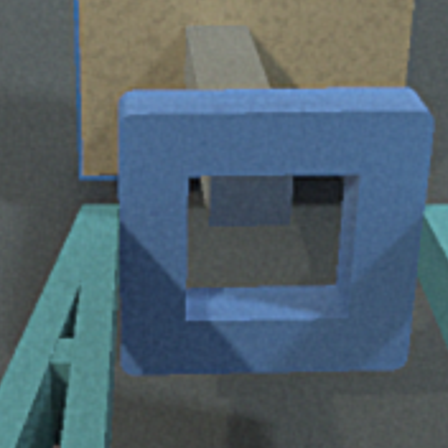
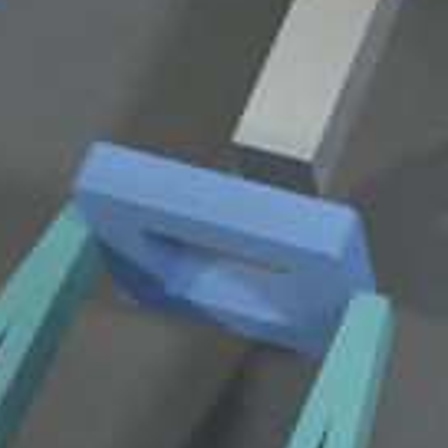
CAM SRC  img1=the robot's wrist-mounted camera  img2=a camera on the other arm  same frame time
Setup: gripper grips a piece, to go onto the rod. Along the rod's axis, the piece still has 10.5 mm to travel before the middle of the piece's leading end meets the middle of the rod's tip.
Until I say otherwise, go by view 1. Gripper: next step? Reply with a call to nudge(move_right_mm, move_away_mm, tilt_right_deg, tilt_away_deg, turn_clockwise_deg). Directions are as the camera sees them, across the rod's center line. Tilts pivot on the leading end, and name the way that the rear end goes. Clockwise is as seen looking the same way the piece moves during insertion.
nudge(-0.4, 1.8, 0, 0, 0)
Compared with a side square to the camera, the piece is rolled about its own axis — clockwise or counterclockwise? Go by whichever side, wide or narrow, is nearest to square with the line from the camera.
Clockwise
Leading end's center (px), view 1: (262, 219)
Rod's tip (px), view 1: (251, 190)
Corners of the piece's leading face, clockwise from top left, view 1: (117, 90), (418, 86), (391, 335), (121, 340)
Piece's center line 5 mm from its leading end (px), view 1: (268, 242)
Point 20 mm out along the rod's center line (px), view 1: (274, 278)
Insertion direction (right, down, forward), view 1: [-0.03, -0.35, 0.94]
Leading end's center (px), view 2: (244, 235)
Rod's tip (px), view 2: (276, 171)
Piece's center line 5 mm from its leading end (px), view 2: (229, 269)
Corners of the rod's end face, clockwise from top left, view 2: (231, 141), (310, 162), (320, 200), (243, 179)
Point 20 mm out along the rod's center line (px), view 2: (218, 308)
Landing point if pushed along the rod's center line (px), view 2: (274, 164)
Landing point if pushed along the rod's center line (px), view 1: (251, 177)
